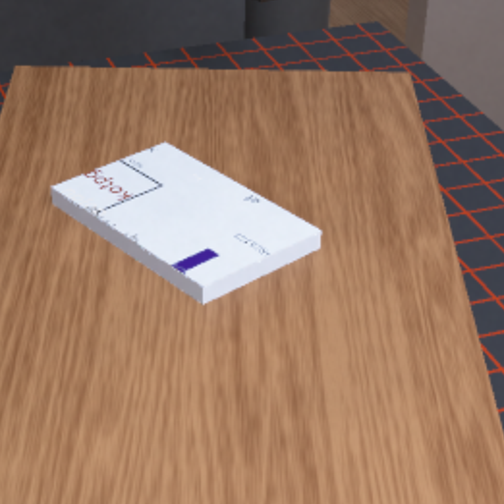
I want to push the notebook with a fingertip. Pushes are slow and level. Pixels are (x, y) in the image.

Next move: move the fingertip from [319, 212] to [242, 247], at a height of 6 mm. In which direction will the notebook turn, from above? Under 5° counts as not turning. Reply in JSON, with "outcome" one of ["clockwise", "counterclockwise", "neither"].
{"outcome": "clockwise"}
